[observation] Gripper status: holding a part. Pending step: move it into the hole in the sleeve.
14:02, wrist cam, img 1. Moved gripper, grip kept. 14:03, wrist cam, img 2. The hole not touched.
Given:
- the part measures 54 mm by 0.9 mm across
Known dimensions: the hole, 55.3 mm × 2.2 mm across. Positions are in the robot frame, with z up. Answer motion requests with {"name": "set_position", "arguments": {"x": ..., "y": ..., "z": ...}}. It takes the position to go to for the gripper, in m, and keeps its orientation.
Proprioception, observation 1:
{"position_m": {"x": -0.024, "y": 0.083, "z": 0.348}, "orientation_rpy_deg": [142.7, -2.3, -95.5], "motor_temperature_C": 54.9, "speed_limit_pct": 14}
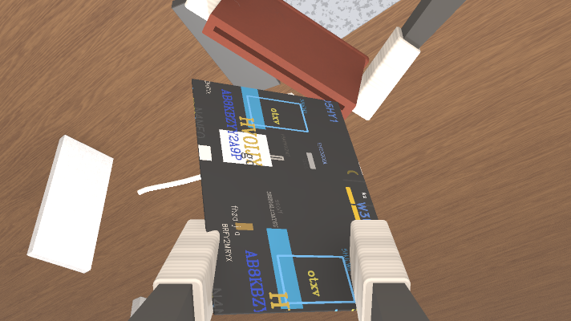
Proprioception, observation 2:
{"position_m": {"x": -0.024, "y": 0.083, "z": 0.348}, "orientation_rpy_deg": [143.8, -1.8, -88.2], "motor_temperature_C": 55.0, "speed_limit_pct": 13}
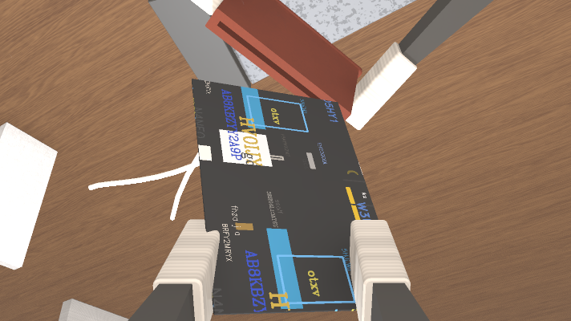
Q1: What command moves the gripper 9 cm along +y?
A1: {"name": "set_position", "arguments": {"x": -0.024, "y": 0.173, "z": 0.348}}
